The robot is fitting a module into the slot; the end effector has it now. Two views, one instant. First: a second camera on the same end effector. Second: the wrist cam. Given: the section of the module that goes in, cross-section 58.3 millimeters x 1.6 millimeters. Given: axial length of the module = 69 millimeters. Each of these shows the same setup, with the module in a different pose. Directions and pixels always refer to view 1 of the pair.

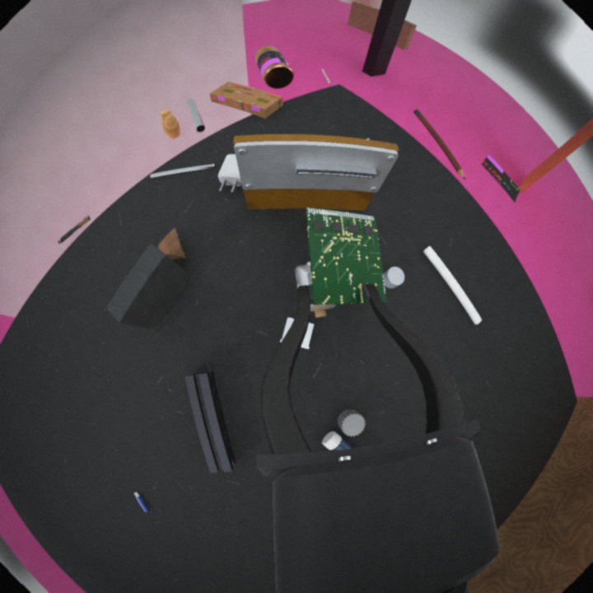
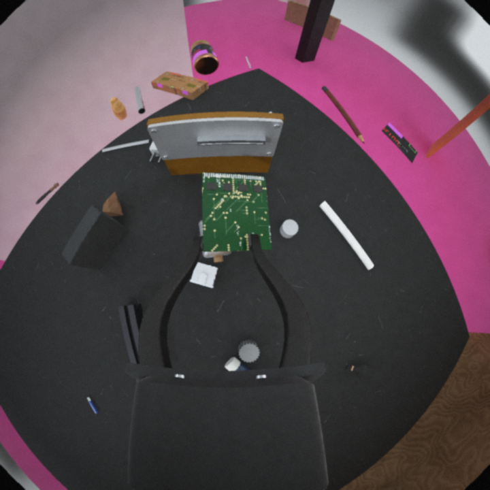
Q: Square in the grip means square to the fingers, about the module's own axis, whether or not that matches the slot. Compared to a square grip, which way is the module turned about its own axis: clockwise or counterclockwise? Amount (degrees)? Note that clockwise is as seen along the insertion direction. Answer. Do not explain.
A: 15 deg clockwise

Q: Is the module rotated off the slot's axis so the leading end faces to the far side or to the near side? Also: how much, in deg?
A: 5 deg to the near side

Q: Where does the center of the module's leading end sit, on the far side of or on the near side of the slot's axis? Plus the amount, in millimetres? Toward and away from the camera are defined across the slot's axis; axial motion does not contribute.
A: 11 mm to the far side

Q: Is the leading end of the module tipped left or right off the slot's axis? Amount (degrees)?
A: 0 deg

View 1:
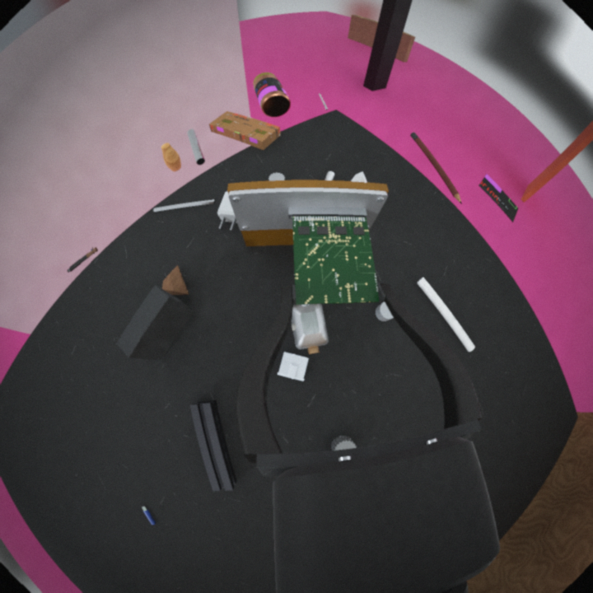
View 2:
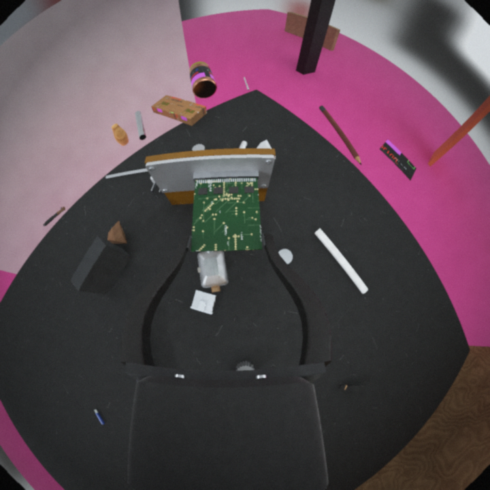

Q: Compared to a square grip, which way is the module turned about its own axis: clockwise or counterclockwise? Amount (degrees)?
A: 0 deg

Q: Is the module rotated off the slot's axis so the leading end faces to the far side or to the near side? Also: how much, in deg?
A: 0 deg

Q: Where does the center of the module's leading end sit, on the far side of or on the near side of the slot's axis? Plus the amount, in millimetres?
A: 4 mm to the near side

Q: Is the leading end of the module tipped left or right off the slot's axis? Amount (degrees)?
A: 0 deg

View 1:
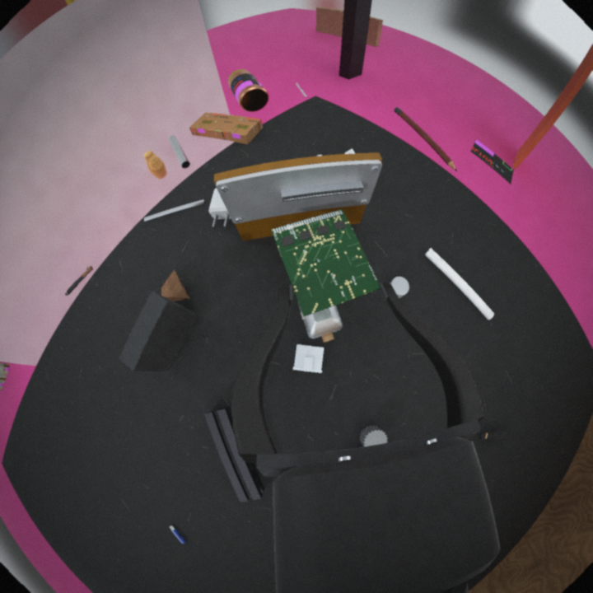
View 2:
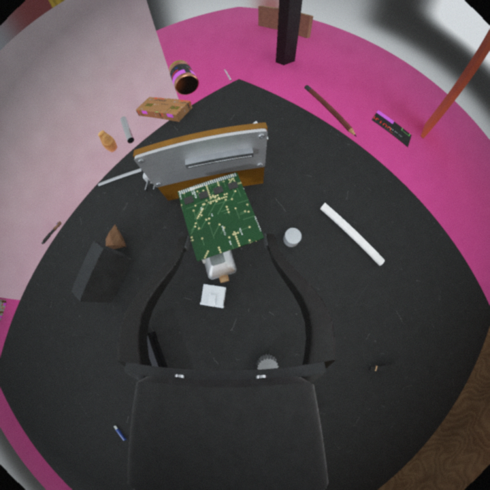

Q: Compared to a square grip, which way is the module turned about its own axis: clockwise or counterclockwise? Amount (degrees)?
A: 0 deg

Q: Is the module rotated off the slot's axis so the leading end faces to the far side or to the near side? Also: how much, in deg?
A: 4 deg to the near side

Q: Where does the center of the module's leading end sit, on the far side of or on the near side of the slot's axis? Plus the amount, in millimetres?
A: 9 mm to the far side

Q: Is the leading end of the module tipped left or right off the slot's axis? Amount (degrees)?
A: 10 deg left
